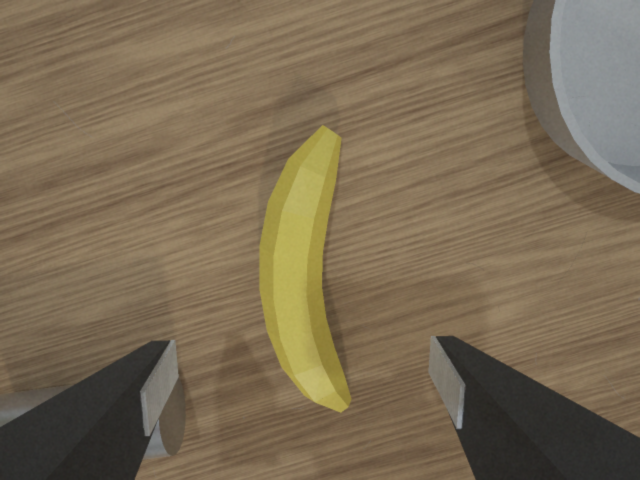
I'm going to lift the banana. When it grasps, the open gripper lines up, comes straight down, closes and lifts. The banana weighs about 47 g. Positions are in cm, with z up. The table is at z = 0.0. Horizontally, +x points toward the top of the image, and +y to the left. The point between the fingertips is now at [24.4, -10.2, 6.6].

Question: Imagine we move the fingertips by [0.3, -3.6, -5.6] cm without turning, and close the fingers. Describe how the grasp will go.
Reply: A finger hits the banana on the way in.

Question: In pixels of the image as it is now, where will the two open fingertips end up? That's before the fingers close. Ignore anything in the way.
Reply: [293, 286] and [475, 284]
